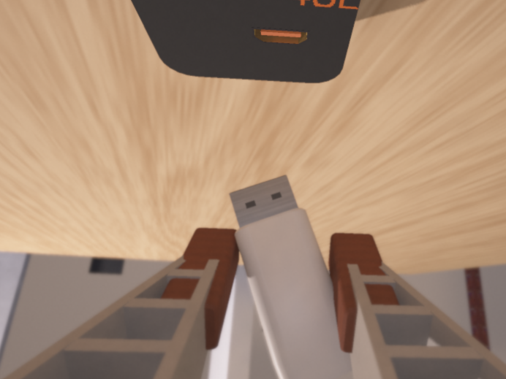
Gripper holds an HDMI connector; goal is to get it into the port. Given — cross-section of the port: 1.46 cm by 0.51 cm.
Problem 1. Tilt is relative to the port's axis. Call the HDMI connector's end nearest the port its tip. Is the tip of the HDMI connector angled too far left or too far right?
Too far left

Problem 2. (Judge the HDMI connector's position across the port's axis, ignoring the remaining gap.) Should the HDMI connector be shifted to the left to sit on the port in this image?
No

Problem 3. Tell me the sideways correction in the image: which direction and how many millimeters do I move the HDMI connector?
Right, 3 mm
